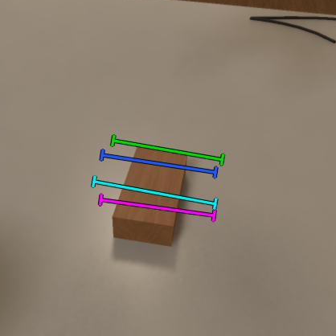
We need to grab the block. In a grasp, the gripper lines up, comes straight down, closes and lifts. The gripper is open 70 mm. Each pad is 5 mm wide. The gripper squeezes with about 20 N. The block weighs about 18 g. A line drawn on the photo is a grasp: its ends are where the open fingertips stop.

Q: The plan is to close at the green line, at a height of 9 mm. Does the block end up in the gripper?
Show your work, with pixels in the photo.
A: Open fingertips: (113, 140) and (222, 159)
Way in: clear.
Between the pads: nothing. They close 4 mm to the side of it.
Answer: No.
